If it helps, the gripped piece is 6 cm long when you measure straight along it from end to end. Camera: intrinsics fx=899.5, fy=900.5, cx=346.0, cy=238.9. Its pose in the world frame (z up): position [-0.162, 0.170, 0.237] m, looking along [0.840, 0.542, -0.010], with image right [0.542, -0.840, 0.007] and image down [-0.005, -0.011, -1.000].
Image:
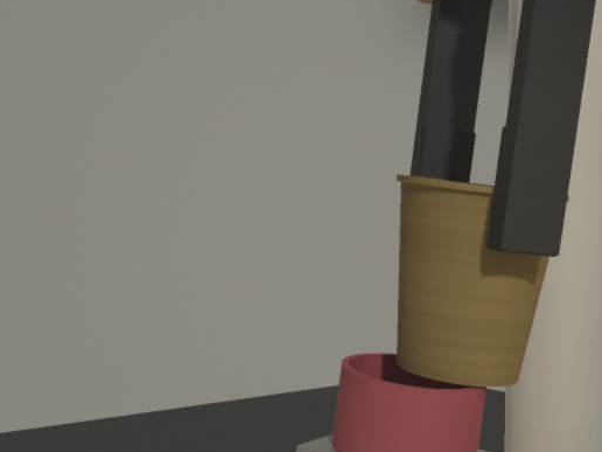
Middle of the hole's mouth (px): (414, 370)
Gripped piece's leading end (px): (456, 370)
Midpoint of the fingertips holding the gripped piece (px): (473, 239)
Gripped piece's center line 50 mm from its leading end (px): (477, 217)
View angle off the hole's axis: 77.5 degrees
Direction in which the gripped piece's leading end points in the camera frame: [-0.12, 0.99, 0.08]
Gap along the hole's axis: 0.8 mm
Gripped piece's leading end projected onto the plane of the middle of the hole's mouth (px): (456, 372)
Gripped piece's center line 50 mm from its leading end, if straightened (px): (477, 217)
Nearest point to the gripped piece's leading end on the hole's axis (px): (414, 368)
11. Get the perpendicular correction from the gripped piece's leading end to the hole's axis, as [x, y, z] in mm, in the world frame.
[-12.1, 9.1, 1.3]
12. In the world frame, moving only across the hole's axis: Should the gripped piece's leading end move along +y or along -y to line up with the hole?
+y
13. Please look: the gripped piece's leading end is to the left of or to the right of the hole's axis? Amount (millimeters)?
Right, 13.5 mm
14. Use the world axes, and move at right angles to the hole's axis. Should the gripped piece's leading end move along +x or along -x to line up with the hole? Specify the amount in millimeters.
-x, 12.1 mm
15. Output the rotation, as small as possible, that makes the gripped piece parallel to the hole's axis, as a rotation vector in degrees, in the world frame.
[0, 0, 0]
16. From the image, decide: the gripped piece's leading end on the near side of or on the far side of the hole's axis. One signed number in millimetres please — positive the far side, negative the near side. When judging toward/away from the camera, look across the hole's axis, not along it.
6.9
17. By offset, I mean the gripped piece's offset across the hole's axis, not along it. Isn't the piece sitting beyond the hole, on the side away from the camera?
Yes
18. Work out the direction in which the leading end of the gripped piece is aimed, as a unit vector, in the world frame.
[0.00, 0.14, -0.99]
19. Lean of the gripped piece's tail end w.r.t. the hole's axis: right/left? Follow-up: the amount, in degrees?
0.0 degrees
